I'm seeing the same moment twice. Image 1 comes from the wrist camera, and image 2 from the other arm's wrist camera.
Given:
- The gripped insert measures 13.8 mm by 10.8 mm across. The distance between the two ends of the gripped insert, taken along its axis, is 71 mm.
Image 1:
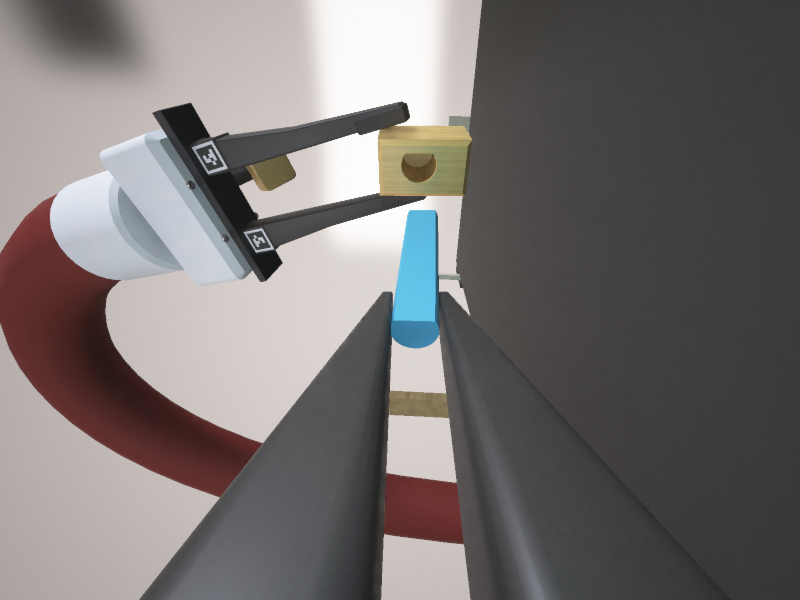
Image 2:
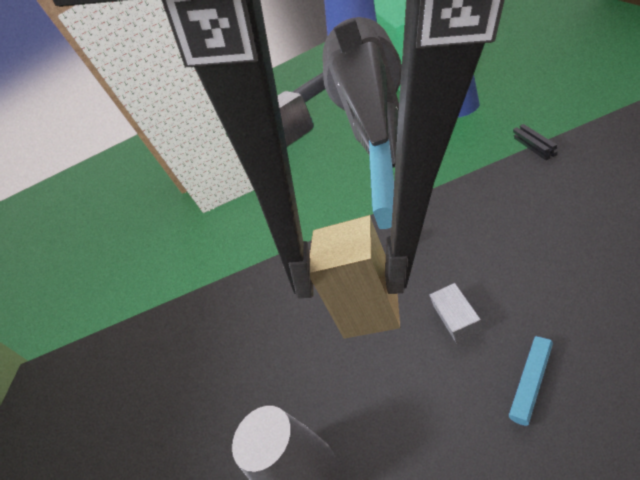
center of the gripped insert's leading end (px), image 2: x=383, y=218
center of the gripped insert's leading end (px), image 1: x=422, y=218
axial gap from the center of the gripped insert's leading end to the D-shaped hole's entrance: 21.0 mm
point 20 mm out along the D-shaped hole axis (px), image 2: x=351, y=226
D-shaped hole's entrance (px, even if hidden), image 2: x=350, y=252
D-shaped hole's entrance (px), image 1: x=418, y=165

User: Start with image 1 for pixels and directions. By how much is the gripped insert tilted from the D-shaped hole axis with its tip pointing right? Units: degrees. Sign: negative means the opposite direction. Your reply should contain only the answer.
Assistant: 4

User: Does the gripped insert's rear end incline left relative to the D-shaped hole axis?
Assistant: yes
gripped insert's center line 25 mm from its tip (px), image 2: x=381, y=187
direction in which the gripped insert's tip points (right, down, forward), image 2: [-0.05, 0.68, -0.73]
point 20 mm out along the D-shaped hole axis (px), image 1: x=420, y=180
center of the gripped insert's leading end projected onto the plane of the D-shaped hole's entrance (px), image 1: x=420, y=199

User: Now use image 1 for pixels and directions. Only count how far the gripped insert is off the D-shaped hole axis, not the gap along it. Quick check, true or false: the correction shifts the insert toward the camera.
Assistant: True
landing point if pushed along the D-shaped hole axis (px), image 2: x=385, y=246
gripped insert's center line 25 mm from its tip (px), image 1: x=420, y=247
